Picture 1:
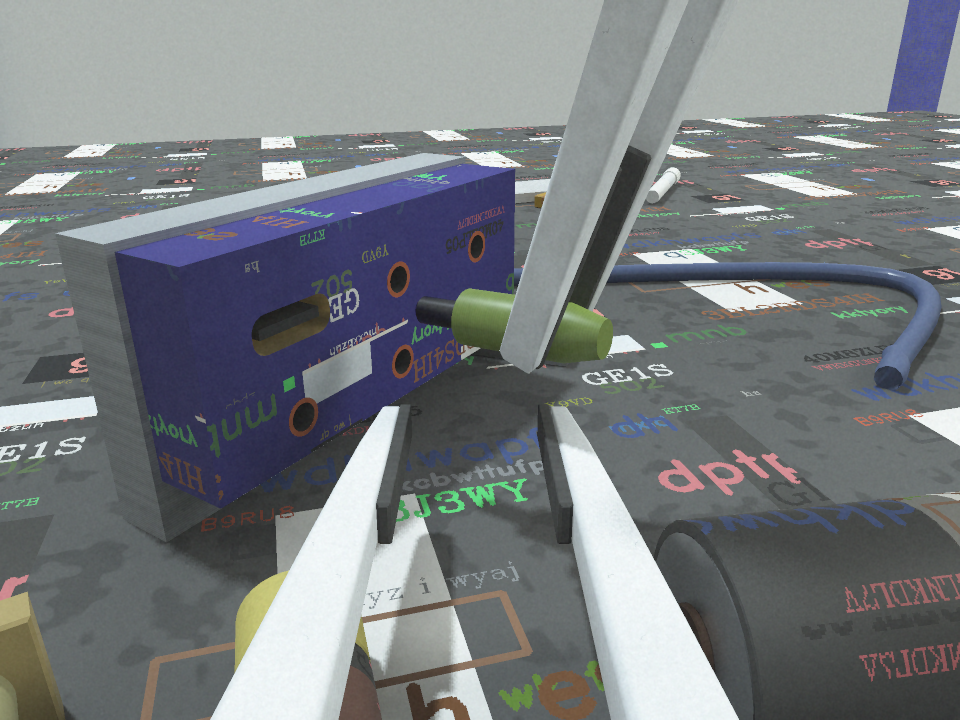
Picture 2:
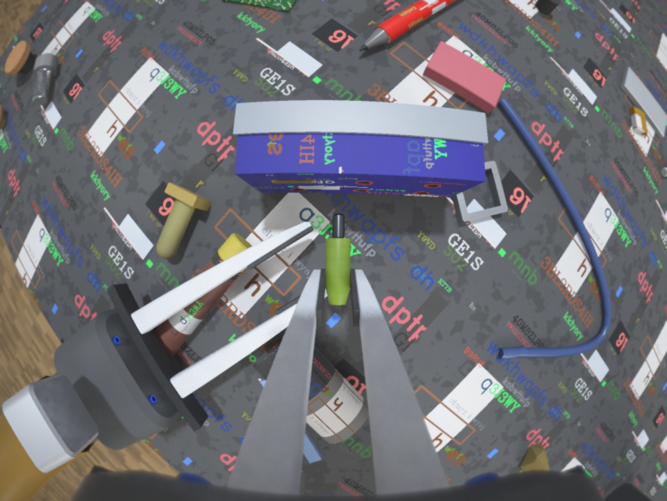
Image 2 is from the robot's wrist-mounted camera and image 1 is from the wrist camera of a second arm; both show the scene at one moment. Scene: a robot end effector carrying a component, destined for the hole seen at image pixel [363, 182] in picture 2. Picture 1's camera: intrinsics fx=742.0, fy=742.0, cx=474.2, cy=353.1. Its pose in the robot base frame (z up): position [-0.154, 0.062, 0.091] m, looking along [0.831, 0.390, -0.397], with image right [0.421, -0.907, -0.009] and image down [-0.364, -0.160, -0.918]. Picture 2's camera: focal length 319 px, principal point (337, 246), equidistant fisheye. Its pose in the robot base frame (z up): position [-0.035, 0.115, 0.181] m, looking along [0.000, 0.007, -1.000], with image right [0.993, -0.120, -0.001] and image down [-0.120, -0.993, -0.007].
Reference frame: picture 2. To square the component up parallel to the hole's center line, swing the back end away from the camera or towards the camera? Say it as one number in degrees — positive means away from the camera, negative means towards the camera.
3
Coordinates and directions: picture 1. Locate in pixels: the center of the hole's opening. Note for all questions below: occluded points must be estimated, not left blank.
(398, 279)
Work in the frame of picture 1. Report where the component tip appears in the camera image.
(420, 309)
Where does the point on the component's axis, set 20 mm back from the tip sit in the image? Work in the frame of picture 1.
(508, 323)
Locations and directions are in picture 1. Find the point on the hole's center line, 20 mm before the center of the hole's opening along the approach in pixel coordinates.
(475, 294)
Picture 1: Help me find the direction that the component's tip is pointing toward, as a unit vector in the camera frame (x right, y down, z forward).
[-0.84, -0.16, 0.51]
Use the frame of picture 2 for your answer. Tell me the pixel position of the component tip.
(338, 214)
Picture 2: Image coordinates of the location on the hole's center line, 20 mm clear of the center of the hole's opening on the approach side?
(363, 227)
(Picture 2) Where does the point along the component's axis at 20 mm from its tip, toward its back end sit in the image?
(338, 259)
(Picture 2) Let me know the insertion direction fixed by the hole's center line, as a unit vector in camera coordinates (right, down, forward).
[0.02, -1.00, 0.01]
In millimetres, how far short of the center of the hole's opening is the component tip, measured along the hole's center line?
14.2 mm
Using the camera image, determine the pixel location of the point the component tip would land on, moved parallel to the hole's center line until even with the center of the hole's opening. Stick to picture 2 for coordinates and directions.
(339, 182)
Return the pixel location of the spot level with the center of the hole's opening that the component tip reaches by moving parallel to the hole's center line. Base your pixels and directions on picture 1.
(366, 296)
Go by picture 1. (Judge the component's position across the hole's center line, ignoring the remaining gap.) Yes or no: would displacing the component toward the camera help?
No
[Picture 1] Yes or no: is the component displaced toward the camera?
Yes
